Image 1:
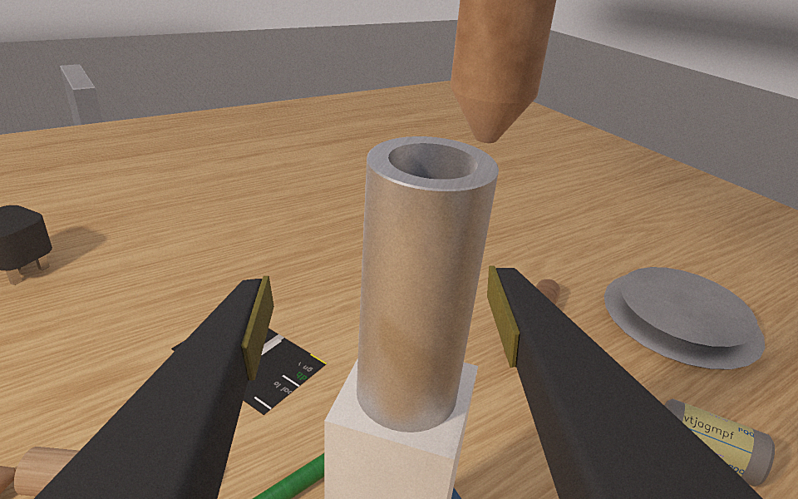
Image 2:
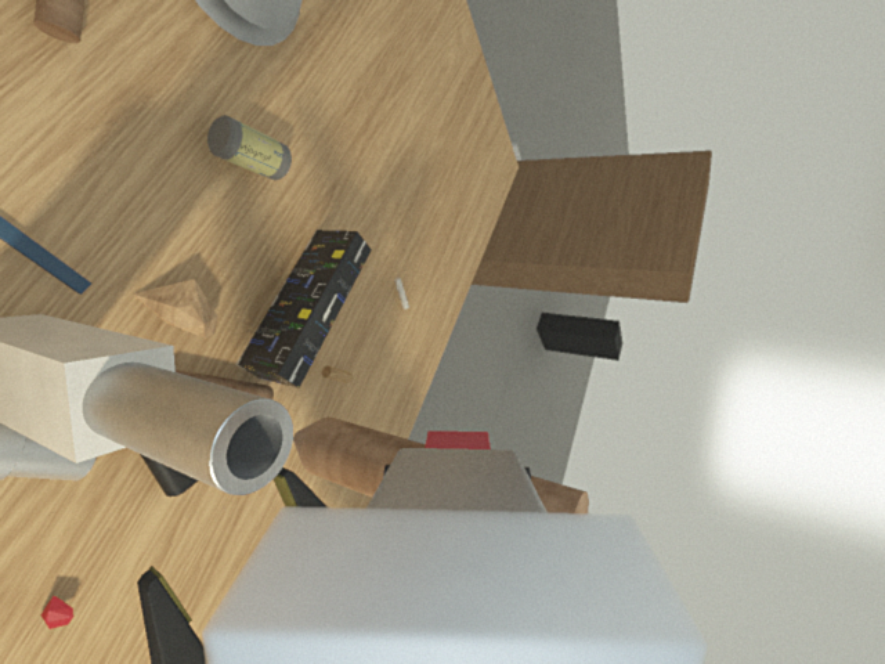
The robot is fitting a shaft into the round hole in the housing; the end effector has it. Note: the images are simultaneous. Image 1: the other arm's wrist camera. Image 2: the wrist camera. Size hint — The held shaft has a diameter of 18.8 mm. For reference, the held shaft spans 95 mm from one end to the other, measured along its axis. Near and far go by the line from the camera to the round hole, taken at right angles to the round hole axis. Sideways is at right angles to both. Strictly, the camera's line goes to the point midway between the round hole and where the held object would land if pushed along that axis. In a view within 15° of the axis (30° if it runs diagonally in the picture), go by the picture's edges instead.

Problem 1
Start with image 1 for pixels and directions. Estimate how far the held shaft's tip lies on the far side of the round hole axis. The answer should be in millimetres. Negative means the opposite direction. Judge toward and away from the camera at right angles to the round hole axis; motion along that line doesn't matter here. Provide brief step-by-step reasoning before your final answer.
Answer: Image 1: leading end at (485, 139), round hole at (432, 160)
Image 2: leading end at (299, 437), round hole at (256, 446)
Let g be the gap along the axis, d the offset away from image 1's camera, and s the offset to the right in image 1
s ≈ 11.5 mm
In image 1 it looks 5.9 mm out along the axis: 0.92 g + 0.39 d - 0.02 s = 5.9
In image 2 it looks 11.2 mm out along the axis: 0.68 g - 0.51 d + 0.53 s = 11.2
Solving: g = 7.0 mm, d = -0.7 mm
Answer: -0.7
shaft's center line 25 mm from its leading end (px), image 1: (504, 22)
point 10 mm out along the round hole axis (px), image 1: (437, 119)
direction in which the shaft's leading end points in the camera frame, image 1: [-0.06, 0.84, 0.53]
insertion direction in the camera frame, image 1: [-0.07, 0.84, 0.53]
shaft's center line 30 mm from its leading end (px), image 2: (367, 460)
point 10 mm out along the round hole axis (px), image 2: (277, 454)
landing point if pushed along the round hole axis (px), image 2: (284, 432)
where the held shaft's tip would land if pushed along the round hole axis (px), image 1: (481, 167)
